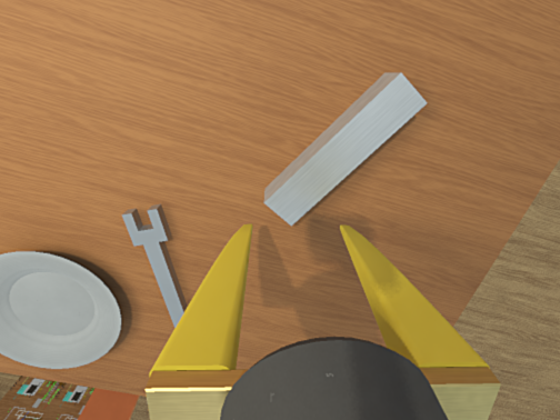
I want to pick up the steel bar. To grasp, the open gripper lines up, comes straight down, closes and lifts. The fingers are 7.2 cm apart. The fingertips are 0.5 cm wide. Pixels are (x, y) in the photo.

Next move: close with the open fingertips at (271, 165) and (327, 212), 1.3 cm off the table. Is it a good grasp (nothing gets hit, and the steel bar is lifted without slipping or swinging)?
No
